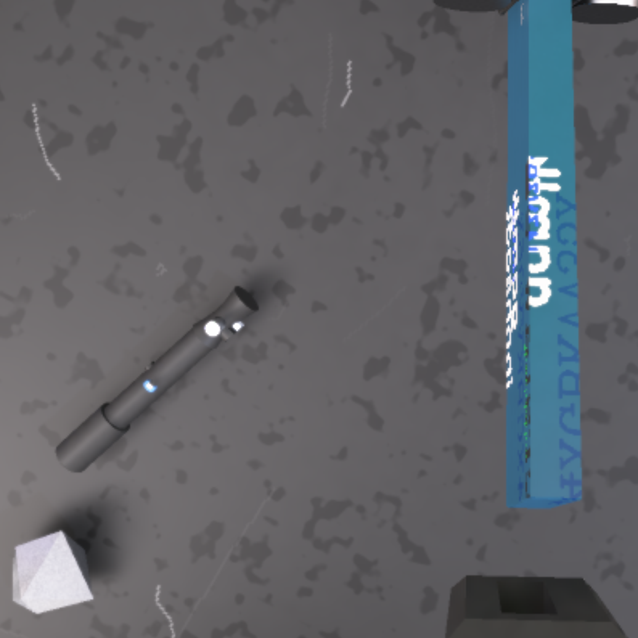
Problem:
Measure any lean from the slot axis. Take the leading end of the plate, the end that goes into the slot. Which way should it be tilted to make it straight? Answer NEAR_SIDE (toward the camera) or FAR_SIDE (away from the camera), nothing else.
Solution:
FAR_SIDE
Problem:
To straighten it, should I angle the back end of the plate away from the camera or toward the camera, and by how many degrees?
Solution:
Toward the camera, 8.3 degrees
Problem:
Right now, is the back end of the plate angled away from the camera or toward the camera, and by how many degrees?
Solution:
Away from the camera, 8.3 degrees
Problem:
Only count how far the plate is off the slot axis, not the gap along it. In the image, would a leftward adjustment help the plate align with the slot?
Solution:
Yes
